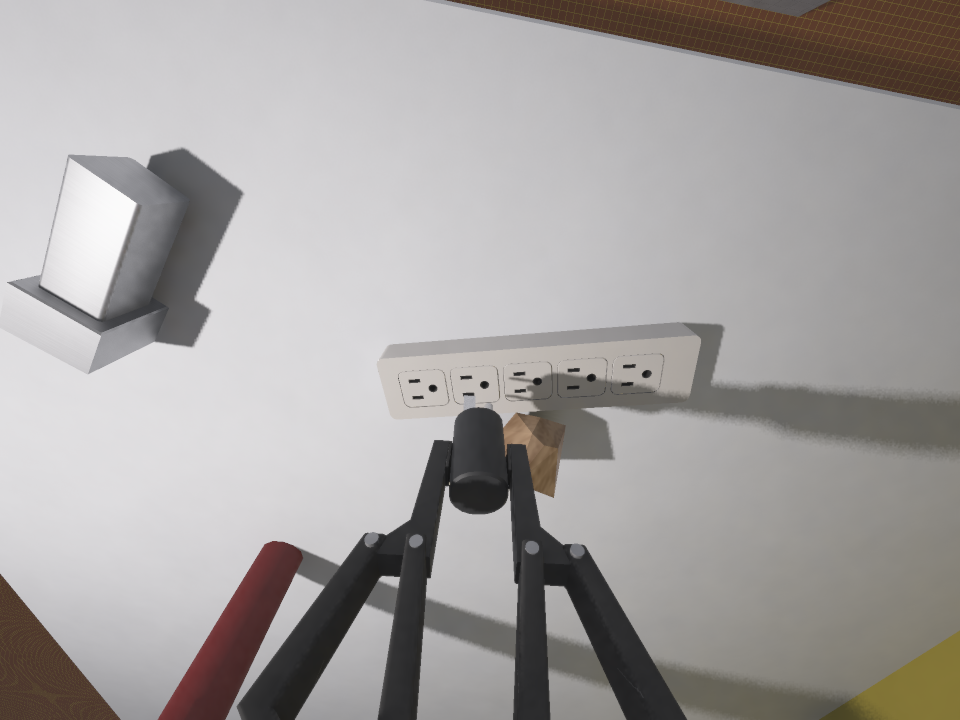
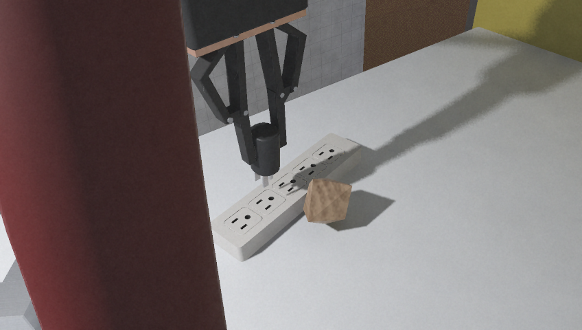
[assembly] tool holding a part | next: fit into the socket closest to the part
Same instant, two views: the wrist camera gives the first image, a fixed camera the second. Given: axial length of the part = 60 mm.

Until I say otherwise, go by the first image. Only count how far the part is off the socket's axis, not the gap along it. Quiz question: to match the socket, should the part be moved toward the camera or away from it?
Away from it

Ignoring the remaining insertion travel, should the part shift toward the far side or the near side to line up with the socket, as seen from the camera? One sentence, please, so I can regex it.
It should shift toward the far side.

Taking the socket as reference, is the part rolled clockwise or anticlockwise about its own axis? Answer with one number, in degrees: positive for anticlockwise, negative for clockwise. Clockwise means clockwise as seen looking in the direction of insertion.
-8

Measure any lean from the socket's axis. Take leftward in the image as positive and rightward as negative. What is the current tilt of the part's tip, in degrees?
3°

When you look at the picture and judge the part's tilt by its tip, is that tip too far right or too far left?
The tip is too far left.

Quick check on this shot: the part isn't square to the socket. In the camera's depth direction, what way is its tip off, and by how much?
Toward the camera, 4°

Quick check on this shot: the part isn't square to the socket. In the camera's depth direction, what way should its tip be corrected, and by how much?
Away from the camera, 4°
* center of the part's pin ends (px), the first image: [478, 405]
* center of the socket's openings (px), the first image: [475, 385]
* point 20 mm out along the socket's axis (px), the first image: [473, 403]
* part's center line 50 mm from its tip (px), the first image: [478, 476]
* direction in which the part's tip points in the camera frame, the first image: [-0.01, -0.53, 0.85]
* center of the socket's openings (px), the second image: [267, 201]
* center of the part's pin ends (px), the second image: [265, 180]
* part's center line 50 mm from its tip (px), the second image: [264, 140]
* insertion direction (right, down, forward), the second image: [0.06, 0.78, 0.63]
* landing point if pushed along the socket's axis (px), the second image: [268, 199]
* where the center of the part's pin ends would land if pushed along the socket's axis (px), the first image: [480, 382]

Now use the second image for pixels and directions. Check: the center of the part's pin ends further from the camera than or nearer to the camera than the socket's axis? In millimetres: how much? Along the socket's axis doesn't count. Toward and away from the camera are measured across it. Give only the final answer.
further, 3.4 mm

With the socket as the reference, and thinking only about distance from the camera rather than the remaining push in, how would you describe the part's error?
Further from the camera than the target
